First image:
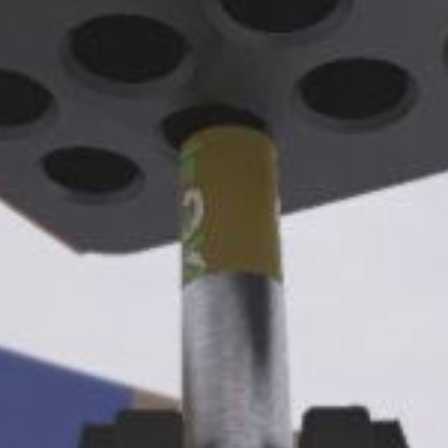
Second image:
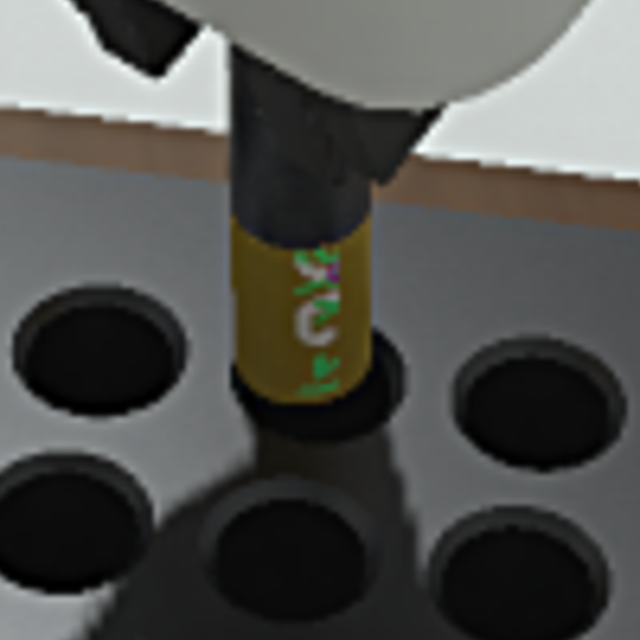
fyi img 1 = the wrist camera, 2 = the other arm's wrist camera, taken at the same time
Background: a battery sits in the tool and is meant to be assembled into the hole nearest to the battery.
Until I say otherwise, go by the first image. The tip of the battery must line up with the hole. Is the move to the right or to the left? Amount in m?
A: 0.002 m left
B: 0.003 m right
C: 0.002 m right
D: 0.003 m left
A
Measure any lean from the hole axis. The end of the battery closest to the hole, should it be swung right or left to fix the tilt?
It should be swung right.
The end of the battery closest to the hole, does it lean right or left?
It leans left.
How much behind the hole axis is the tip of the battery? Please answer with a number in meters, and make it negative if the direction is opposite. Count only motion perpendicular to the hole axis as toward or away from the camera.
0.000
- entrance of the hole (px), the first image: (213, 140)
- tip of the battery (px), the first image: (227, 150)
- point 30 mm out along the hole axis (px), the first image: (206, 401)
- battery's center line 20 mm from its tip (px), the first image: (233, 317)
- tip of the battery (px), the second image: (302, 356)
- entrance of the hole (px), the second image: (318, 376)
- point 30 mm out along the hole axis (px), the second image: (336, 101)
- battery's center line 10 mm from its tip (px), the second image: (301, 267)
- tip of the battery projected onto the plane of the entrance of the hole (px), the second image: (301, 367)
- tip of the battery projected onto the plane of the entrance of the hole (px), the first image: (227, 140)
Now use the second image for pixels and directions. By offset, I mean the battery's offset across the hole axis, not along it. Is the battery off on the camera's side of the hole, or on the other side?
the other side
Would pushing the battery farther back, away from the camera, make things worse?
Yes
